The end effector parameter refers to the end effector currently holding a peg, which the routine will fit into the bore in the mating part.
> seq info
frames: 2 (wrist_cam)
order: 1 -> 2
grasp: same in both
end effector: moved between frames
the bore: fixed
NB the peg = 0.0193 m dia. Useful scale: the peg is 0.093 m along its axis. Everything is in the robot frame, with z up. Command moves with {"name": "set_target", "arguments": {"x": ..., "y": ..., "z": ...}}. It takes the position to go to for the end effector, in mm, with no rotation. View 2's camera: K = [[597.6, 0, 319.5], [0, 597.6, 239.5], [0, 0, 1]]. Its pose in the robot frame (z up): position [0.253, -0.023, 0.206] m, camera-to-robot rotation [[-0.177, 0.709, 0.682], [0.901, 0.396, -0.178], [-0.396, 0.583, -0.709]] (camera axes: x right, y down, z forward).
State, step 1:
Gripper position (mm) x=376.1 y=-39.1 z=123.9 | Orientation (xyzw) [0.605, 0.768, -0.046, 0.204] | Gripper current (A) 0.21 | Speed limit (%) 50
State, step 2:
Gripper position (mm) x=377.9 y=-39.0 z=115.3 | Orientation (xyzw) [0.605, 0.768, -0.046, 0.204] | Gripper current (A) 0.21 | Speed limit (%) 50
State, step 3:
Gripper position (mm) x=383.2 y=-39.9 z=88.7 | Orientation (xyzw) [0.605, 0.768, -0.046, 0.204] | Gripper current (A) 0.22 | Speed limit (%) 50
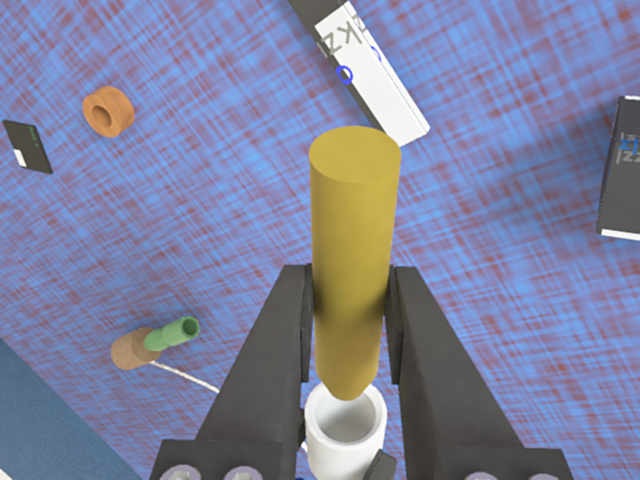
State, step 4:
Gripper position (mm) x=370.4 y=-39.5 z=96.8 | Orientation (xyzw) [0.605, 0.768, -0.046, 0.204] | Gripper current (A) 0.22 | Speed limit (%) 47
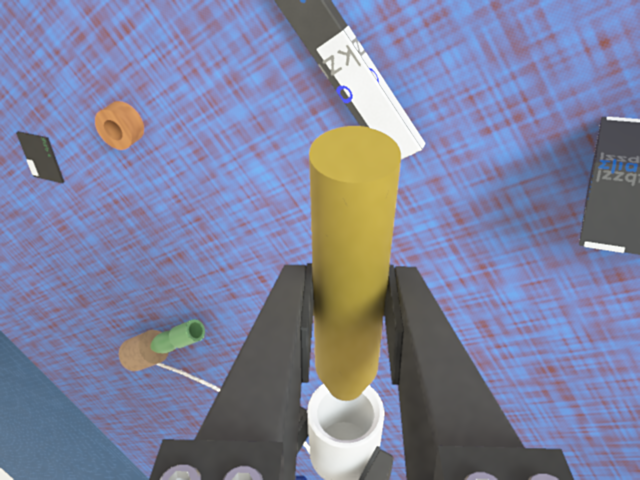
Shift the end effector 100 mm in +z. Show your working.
Now at x=370.4 y=-39.5 z=96.8
Move by x=0.0 y=0.0 z=100.0
x: 370.4 + 0.0 = 370.4
y: -39.5 + 0.0 = -39.5
z: 96.8 + 100.0 = 196.8
Final answer: {"name": "set_target", "arguments": {"x": 370.4, "y": -39.5, "z": 196.8}}
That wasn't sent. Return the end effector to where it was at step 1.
{"name": "set_target", "arguments": {"x": 376.1, "y": -39.1, "z": 123.9}}
